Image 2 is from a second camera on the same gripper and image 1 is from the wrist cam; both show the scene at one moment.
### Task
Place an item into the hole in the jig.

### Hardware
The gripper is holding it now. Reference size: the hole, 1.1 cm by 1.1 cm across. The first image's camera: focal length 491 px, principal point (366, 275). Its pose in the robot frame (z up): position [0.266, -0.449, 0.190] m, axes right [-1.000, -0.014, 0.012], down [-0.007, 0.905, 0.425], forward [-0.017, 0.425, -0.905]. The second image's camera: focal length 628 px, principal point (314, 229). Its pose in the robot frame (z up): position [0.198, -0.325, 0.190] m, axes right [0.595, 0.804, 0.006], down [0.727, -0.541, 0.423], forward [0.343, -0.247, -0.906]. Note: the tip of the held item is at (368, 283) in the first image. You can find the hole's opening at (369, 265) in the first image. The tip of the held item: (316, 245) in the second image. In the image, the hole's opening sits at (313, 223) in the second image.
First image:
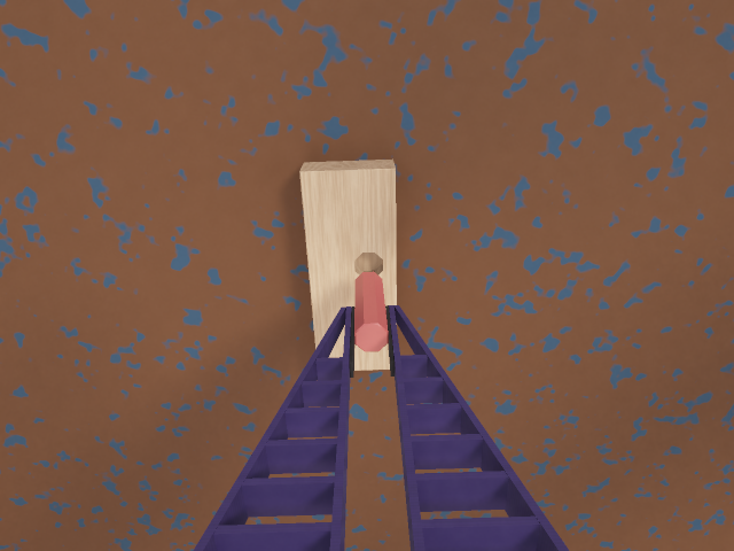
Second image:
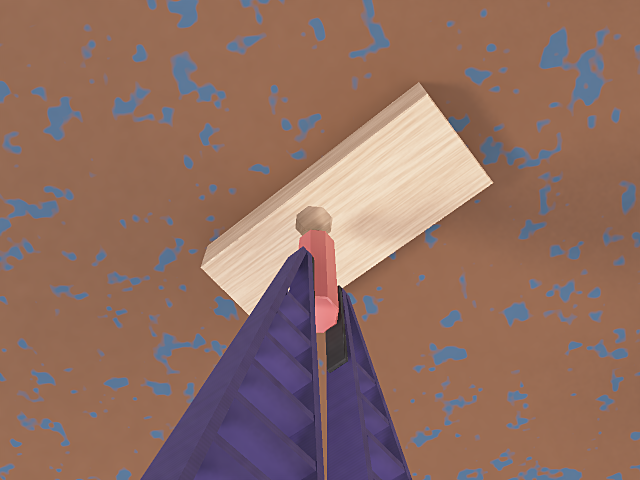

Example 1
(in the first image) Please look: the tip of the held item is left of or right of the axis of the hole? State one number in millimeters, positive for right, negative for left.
-0.4

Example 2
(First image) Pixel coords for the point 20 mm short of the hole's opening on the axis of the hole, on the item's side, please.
(369, 288)

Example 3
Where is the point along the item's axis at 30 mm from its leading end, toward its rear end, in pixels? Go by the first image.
(370, 327)

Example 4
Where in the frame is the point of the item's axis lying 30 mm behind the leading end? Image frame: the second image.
(316, 300)

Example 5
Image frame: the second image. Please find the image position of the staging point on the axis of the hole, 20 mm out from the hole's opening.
(314, 253)

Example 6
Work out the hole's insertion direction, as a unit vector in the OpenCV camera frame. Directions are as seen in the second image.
[-0.01, -0.42, 0.91]

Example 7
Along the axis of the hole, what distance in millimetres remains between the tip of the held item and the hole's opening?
15.1 mm

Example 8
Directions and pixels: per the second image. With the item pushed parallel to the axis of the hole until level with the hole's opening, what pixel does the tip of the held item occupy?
(315, 223)

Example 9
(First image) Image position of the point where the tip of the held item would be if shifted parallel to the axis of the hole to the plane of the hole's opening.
(368, 266)
